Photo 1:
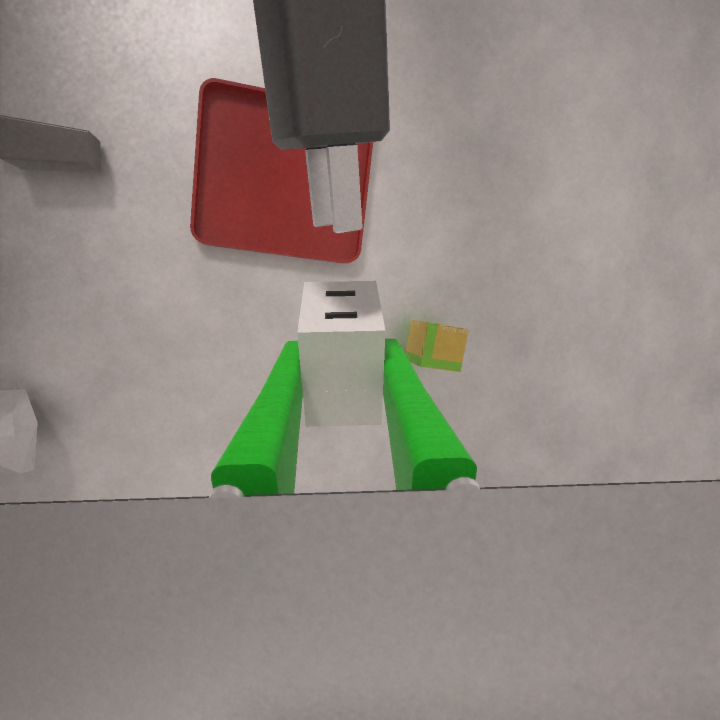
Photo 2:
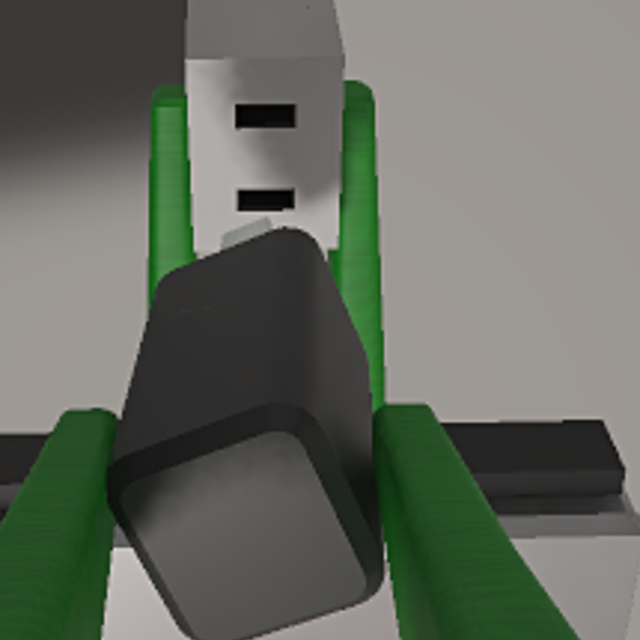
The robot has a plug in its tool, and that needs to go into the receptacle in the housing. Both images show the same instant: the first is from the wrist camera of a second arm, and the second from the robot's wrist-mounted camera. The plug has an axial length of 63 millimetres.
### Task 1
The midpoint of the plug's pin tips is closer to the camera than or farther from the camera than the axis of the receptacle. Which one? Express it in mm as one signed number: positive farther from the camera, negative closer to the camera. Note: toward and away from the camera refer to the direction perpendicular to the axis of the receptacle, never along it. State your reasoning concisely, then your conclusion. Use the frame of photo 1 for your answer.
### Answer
Photo 1: tip at [336, 228], receptacle at [340, 303]
Photo 2: tip at [267, 272], receptacle at [265, 159]
Let g be the gap along the axis, d the offset away from photo 1's camera, and s the offset to the right in photo 1
s ≈ -0.5 mm
In photo 1 it looks 17.3 mm out along the axis: 0.89 g + 0.45 d = 17.3
In photo 2 it looks 14.3 mm out along the axis: 0.45 g - 0.89 d + 0.05 s = 14.3
Solving: g = 22.0 mm, d = -5.0 mm
Answer: -5.0
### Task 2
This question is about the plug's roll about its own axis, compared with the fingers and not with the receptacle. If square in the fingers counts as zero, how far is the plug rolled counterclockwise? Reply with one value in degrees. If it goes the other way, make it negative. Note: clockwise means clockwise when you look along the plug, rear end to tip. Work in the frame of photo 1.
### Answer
23
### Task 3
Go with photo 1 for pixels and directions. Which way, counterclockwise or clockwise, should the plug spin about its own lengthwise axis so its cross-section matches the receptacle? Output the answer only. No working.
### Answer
Clockwise
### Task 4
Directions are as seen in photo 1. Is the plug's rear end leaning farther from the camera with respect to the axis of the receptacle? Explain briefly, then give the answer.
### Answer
If it were straight, the plug would be seen about 72° from end-on
It's seen about 82° from end-on
Its rear end leans 82 - 72 = 10° farther from the camera, so its tip points closer to the camera
Answer: Yes
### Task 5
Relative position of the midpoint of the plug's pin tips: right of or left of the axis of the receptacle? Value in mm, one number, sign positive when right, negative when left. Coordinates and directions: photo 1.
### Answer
-0.5
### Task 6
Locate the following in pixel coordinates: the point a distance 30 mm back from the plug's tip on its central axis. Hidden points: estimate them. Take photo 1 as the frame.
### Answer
[323, 74]
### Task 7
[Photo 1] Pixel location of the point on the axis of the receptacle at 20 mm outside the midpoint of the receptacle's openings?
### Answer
[338, 229]
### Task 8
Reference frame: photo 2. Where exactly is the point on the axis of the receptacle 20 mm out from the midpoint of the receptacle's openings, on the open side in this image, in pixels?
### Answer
[270, 230]
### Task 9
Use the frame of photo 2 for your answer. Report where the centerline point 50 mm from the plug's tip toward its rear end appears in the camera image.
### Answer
[251, 468]
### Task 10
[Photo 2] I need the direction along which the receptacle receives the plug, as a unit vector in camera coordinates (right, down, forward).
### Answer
[-0.02, -0.64, 0.77]
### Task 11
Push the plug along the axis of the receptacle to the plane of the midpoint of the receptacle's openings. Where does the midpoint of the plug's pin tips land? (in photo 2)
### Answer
[262, 191]
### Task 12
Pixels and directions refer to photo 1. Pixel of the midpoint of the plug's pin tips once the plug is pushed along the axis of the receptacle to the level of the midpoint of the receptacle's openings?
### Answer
[339, 312]
